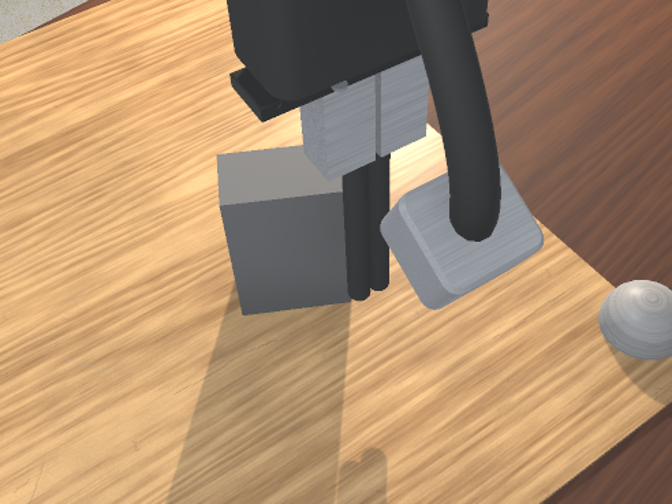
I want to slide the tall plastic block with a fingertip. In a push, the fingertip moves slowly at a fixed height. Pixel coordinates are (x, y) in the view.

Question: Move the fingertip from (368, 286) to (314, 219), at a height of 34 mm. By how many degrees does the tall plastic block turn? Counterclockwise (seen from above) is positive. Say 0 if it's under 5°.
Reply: 40
